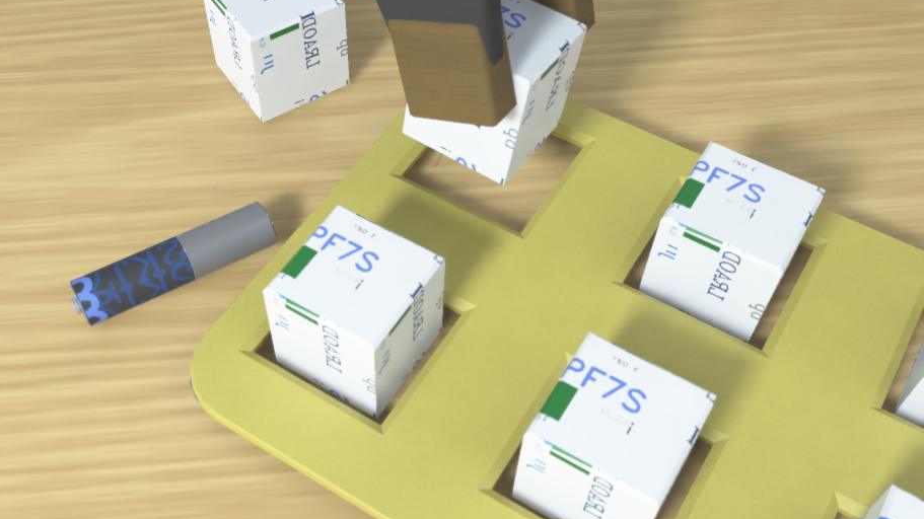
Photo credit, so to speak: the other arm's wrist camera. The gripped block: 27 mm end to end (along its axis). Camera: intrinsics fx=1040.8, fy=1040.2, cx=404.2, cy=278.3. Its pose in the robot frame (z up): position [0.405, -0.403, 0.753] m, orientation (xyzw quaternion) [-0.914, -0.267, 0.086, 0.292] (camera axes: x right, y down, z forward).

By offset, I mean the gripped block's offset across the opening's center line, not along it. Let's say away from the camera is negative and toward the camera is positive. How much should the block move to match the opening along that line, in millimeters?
-6.1 mm
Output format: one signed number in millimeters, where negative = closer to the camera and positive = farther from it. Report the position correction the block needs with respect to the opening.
6.1
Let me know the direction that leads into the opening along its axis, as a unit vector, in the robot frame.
[0.00, 0.00, -1.00]
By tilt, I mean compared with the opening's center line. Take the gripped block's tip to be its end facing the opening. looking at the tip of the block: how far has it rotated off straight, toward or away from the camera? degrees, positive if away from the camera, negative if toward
-6°
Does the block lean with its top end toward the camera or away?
away
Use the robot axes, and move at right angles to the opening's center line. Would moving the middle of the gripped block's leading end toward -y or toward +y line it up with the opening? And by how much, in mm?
7.0 mm +y
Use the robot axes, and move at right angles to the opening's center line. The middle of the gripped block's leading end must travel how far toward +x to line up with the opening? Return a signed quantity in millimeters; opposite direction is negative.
0.4
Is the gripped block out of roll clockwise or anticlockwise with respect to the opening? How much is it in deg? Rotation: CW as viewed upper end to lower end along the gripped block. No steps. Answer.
1° clockwise
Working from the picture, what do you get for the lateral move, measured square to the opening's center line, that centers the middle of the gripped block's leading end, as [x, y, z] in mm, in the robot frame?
[0.4, 7.0, 0.0]
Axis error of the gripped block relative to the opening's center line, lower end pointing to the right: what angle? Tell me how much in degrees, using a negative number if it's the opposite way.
-6
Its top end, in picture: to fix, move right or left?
left
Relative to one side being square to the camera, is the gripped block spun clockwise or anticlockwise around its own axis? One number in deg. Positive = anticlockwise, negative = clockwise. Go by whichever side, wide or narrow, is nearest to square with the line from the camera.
-22
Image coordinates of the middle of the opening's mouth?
(494, 156)
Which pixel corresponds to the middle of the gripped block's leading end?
(481, 130)
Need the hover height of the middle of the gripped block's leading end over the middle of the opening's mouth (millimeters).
14.4
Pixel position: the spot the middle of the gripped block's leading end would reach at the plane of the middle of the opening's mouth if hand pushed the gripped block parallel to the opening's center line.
(477, 174)
